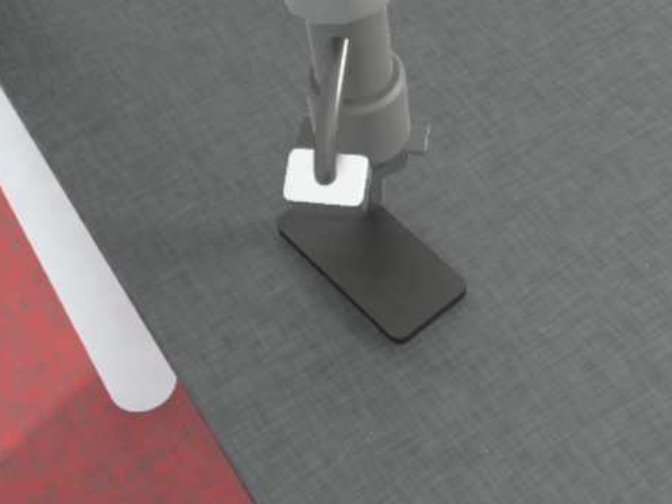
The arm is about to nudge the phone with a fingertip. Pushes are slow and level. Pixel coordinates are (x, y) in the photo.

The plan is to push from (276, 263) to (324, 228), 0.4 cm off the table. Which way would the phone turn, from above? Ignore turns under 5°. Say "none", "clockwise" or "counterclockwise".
clockwise
